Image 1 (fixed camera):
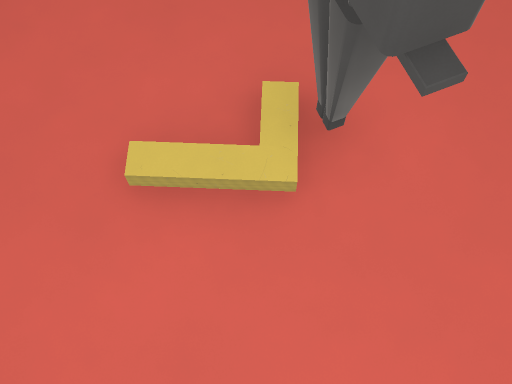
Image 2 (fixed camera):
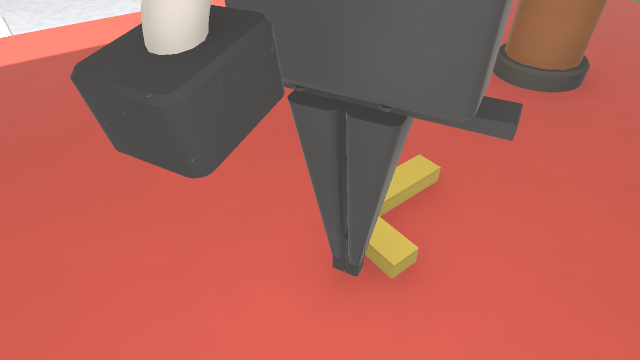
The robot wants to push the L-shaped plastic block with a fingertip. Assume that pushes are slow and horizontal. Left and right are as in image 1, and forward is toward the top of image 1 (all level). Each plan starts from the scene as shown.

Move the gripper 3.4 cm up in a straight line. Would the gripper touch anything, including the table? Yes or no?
No

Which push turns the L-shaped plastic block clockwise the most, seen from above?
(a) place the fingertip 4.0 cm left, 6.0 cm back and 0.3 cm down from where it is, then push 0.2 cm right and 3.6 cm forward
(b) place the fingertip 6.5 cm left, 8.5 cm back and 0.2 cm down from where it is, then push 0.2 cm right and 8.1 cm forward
(b)

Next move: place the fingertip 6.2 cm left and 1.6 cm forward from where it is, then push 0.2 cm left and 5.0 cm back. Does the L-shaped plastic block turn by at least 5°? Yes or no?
Yes
